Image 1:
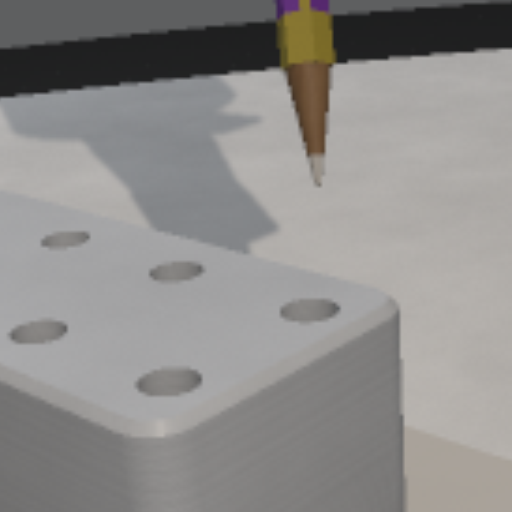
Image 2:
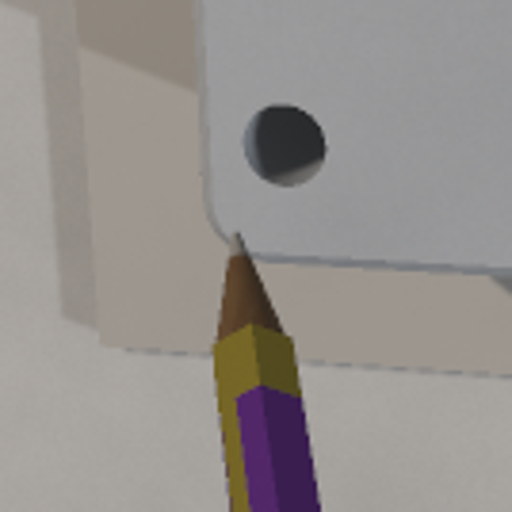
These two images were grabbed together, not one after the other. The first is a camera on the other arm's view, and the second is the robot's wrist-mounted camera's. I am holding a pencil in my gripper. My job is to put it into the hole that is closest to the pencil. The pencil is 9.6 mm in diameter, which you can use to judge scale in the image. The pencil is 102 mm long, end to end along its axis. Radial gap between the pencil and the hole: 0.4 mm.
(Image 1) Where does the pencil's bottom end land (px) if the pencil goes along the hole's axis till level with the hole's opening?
x=325, y=302
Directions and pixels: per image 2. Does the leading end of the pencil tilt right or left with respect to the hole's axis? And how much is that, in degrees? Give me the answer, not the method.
left, 19.6 deg
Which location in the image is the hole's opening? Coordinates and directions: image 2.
x=284, y=146
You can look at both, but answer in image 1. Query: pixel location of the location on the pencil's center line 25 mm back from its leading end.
x=306, y=45
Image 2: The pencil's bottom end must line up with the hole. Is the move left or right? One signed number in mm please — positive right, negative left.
0
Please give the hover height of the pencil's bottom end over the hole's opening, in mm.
22 mm
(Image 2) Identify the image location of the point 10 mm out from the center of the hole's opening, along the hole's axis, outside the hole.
x=263, y=169
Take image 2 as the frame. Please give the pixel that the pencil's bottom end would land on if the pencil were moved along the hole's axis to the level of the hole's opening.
x=284, y=178
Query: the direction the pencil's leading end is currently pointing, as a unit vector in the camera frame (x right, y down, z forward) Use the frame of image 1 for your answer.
[0.08, 0.99, -0.14]
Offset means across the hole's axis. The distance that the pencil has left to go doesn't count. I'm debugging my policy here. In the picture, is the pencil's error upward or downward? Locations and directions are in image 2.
Downward
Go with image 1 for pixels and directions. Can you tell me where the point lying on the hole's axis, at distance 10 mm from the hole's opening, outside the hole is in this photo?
x=305, y=256
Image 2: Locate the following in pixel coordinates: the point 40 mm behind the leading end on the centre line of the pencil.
x=271, y=489
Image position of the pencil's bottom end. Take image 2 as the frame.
x=235, y=235
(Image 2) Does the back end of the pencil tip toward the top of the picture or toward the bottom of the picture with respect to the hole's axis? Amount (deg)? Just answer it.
down, 19.1 deg
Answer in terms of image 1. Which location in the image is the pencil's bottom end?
x=318, y=185
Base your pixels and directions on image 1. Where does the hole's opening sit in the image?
x=309, y=310
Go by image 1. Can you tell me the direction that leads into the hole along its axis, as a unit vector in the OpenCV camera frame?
[0.08, 0.94, 0.34]
